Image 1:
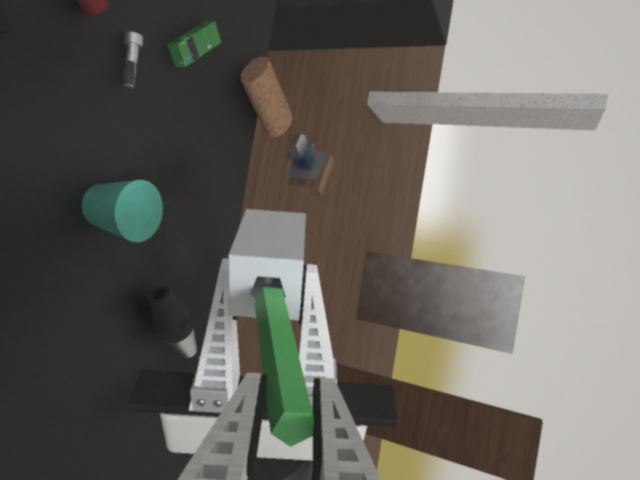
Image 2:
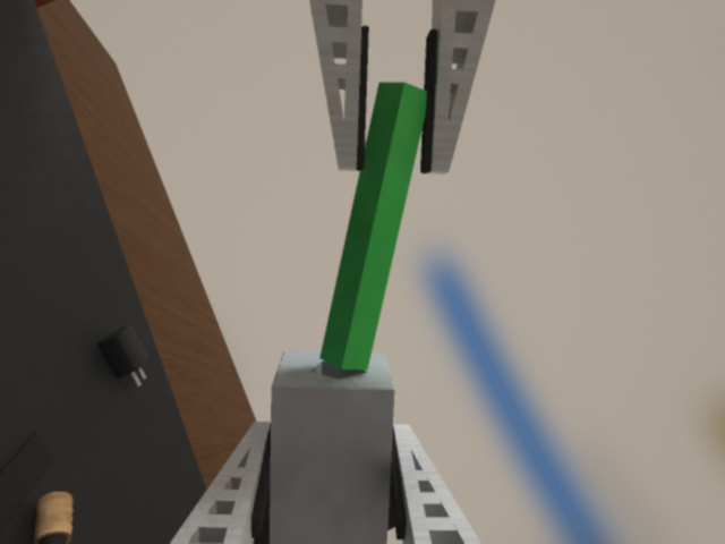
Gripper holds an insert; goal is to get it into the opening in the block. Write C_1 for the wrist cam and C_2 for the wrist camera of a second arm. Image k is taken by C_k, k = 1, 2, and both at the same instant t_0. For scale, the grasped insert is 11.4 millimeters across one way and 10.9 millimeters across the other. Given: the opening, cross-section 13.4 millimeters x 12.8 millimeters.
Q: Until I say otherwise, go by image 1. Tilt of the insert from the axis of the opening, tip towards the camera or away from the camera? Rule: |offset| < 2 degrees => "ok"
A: away
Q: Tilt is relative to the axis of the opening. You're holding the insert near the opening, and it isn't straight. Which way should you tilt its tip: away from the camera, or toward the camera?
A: toward
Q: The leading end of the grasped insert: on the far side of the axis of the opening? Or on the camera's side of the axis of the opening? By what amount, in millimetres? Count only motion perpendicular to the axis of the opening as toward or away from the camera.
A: far side, 2.1 mm
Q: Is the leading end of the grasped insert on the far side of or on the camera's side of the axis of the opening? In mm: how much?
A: far side, 2.1 mm
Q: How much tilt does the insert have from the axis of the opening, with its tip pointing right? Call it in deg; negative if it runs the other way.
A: -10
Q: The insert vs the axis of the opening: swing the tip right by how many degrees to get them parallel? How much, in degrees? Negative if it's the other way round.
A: 10
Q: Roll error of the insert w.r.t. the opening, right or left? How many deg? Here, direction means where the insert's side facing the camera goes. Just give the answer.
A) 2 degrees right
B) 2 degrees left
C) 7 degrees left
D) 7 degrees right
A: D
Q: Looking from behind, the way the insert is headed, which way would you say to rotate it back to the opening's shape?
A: Counterclockwise.
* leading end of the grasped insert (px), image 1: (270,299)
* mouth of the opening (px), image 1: (267,290)
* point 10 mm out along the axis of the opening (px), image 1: (265,305)
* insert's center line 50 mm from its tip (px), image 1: (288,391)
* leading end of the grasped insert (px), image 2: (344,362)
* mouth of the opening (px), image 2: (338,368)
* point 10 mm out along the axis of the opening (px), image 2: (339,327)
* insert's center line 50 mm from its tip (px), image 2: (391,149)
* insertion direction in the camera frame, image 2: [-0.04, 0.99, 0.16]
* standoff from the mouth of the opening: 2.4 mm
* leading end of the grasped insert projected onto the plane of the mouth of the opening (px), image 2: (344,371)
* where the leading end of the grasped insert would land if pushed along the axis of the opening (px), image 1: (271,296)
